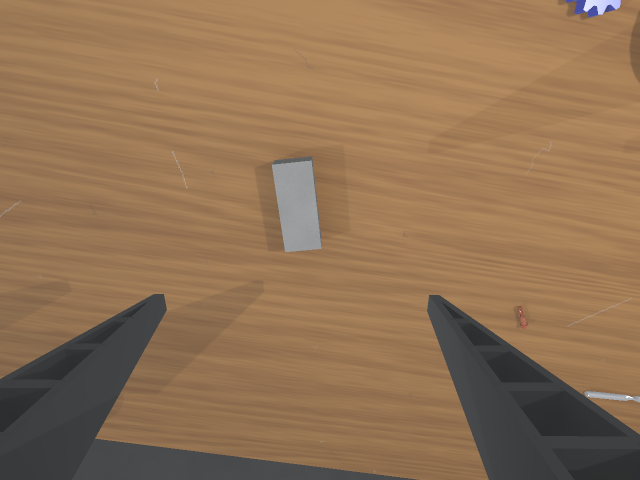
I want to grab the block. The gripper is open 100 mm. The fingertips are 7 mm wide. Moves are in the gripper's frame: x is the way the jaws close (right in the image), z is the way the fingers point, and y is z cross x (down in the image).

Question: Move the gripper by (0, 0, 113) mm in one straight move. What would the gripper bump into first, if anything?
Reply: The table
